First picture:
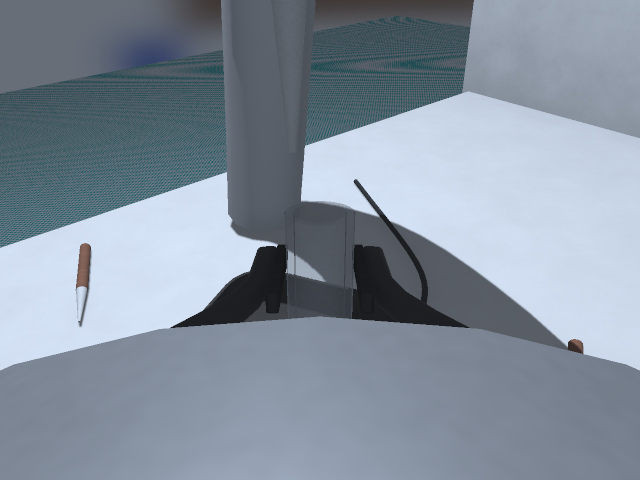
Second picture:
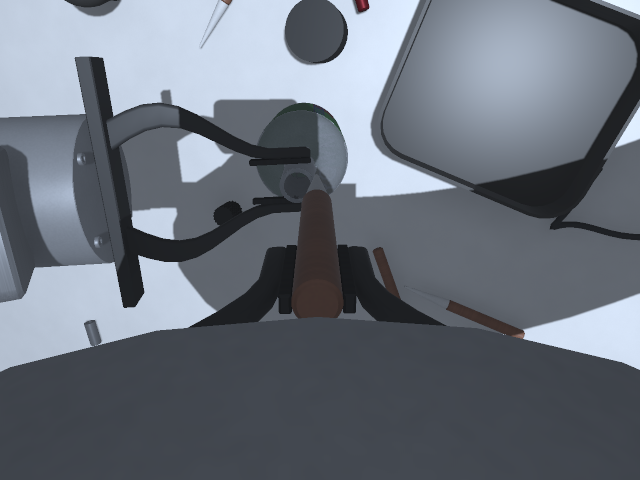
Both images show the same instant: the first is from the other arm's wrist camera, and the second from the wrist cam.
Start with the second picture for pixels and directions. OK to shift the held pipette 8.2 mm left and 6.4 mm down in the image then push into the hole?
Yes. It's already straight, so go ahead.
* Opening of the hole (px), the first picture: [320, 212]
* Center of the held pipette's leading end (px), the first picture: [292, 151]
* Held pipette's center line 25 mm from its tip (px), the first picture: [289, 28]
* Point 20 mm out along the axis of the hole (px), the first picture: [320, 117]
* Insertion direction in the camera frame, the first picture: [0.00, 0.92, 0.40]
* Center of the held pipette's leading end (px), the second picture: [316, 176]
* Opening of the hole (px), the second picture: [297, 185]
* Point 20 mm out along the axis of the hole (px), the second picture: [295, 197]
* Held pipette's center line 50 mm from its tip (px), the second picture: [316, 211]
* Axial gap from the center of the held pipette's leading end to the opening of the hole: 11.3 mm
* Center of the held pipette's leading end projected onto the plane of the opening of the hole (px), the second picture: [316, 170]
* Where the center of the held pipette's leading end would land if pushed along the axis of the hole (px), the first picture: [293, 199]
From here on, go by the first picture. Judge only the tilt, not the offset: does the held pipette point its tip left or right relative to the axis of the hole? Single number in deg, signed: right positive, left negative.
0
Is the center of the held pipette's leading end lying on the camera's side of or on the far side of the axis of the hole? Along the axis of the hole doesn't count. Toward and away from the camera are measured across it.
Far side
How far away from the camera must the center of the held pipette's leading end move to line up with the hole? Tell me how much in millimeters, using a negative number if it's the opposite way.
-8.6
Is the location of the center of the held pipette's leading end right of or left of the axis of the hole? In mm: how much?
Left, 5.9 mm
